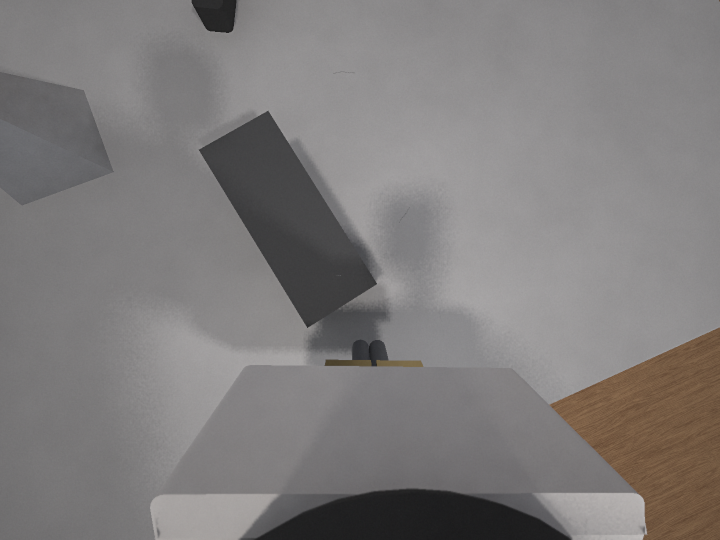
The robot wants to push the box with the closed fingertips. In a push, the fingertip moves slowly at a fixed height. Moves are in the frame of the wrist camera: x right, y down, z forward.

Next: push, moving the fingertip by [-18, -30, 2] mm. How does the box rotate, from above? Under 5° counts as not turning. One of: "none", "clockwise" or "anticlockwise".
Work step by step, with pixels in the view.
The push goes from [368, 354] to [335, 297].
In the view, it goes mostly up.
The center of mass is at [296, 226].
The push's line passes through the center of mass.
Pushing up, through the center of mass, slides it with almost no turn.
Answer: none

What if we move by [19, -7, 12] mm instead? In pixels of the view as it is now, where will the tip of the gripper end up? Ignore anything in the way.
[401, 336]

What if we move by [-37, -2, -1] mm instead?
[297, 351]

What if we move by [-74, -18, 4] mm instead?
[231, 319]

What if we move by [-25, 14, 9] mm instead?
[323, 375]

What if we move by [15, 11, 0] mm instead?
[396, 375]

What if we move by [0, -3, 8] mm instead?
[368, 344]
